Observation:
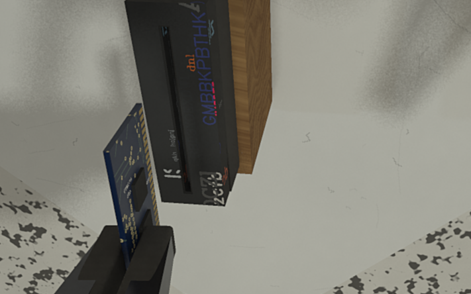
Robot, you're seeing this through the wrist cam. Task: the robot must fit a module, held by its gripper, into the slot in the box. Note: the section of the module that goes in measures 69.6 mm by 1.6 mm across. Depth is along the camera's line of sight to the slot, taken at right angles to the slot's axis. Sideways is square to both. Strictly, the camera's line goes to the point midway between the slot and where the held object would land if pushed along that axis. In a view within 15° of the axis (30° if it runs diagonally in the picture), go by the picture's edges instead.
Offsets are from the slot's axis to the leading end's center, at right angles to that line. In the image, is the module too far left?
No

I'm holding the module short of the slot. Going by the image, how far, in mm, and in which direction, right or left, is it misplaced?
7 mm, right

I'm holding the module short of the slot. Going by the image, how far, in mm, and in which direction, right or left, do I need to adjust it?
7 mm, left

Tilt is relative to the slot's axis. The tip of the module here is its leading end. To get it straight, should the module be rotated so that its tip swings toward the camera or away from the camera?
Toward the camera

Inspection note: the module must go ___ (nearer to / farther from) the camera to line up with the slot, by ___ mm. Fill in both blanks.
Nearer to, 2 mm

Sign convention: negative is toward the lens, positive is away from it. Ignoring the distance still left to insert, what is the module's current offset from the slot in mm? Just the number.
2

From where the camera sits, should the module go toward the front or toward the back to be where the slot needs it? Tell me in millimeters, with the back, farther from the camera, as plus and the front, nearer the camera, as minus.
-2 mm
